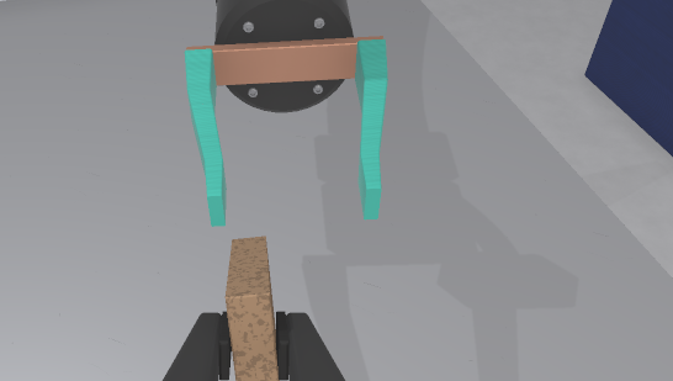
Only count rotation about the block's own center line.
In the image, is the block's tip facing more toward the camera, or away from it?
away

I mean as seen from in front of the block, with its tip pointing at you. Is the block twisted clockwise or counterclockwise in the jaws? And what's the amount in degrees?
6° clockwise

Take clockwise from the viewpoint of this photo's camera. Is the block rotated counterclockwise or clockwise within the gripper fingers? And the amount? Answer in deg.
6° counterclockwise

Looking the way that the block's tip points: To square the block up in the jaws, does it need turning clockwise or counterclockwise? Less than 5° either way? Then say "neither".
clockwise
